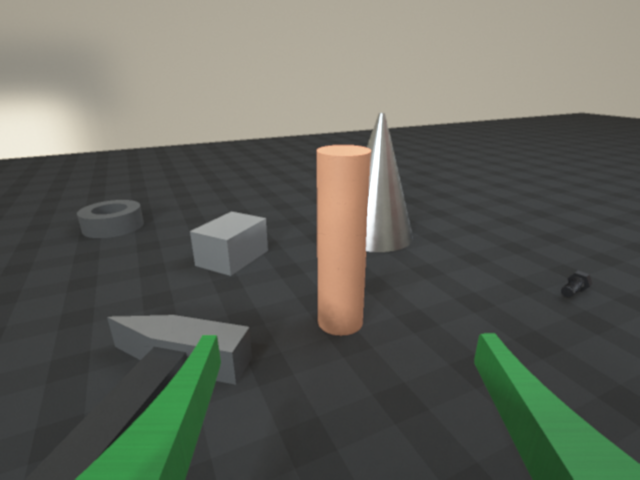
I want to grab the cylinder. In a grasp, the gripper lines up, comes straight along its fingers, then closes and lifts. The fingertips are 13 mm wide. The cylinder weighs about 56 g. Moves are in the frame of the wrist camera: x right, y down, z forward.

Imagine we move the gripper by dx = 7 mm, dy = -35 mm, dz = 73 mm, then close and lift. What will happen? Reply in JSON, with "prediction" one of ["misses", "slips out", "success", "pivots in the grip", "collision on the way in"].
{"prediction": "slips out"}

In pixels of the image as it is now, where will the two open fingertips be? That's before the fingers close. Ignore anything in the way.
[266, 247] and [434, 247]

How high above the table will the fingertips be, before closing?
54 mm

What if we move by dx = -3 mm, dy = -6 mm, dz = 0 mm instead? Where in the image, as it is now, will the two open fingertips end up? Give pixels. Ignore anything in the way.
[210, 333] and [468, 331]

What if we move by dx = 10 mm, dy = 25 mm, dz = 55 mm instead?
[267, 368] and [452, 367]

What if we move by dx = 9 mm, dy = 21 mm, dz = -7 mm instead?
[240, 415] and [511, 414]

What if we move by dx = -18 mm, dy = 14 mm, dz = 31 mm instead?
[195, 360] and [406, 359]
